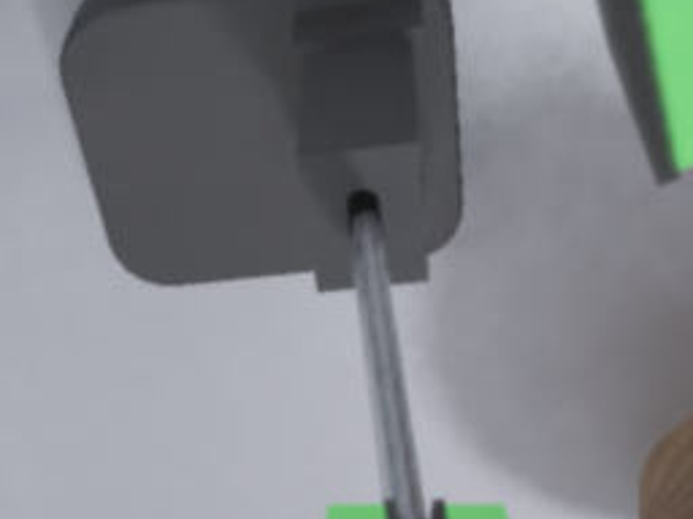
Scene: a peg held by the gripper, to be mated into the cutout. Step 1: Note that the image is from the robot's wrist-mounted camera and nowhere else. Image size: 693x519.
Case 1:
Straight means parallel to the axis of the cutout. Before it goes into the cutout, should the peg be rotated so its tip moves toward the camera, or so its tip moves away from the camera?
It should be rotated so its tip moves away from the camera.
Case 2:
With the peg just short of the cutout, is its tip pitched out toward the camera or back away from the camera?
Out toward the camera
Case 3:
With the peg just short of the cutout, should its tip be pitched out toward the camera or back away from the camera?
Back away from the camera
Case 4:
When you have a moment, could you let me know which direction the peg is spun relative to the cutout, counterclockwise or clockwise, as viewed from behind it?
Clockwise
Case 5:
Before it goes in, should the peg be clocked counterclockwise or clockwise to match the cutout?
counterclockwise
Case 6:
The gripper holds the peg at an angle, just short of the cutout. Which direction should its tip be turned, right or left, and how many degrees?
Right, 5 degrees
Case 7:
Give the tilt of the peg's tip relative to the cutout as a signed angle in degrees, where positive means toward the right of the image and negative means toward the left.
-5°
